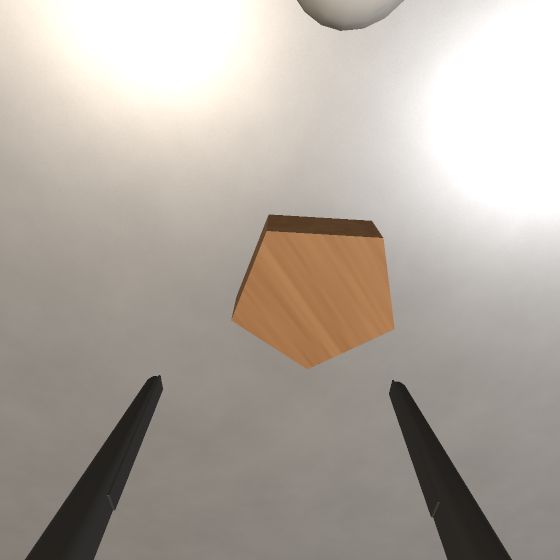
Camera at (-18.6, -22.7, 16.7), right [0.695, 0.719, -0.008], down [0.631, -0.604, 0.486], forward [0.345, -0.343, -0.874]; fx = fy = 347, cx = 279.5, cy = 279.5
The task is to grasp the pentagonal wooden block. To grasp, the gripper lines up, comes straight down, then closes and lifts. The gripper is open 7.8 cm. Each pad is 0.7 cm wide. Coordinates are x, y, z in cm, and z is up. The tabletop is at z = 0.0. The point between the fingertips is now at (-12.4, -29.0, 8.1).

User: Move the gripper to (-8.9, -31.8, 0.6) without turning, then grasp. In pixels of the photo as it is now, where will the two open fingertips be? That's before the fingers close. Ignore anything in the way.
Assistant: (220, 342) and (351, 345)

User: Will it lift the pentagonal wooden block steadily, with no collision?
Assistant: No
